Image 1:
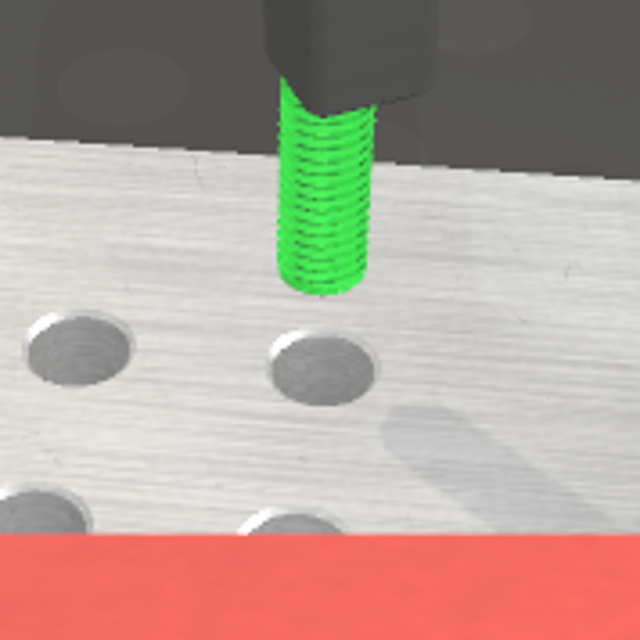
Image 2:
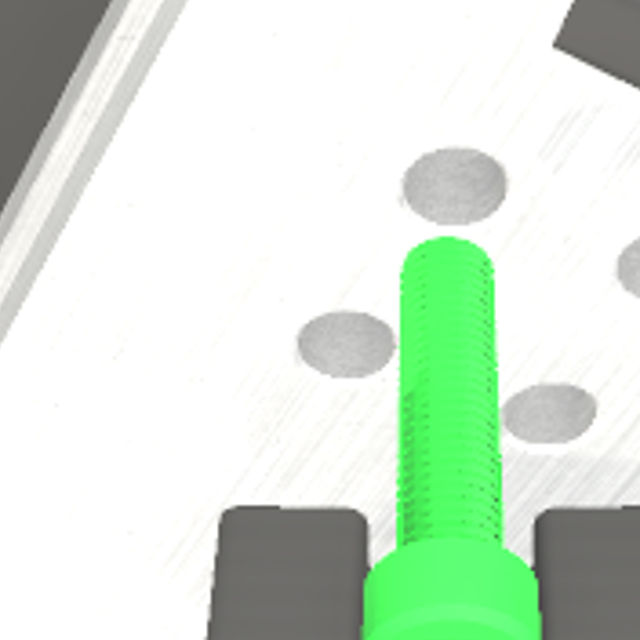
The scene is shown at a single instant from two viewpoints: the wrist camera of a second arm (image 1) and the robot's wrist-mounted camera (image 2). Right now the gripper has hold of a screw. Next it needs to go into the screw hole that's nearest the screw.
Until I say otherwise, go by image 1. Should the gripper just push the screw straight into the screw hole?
Not yet. Move the screw 0.8 mm closer to the camera. Then slide it straight in.
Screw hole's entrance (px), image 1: (322, 365)
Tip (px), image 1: (321, 269)
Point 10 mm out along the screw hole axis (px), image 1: (324, 253)
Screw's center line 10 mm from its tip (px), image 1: (326, 145)
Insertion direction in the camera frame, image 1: [0.02, 0.76, 0.65]
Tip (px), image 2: (447, 269)
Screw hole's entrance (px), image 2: (455, 192)
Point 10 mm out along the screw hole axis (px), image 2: (461, 292)
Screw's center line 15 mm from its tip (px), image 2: (449, 434)
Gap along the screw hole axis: 7.9 mm
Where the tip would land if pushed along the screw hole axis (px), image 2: (443, 190)
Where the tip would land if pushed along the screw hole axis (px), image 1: (320, 357)
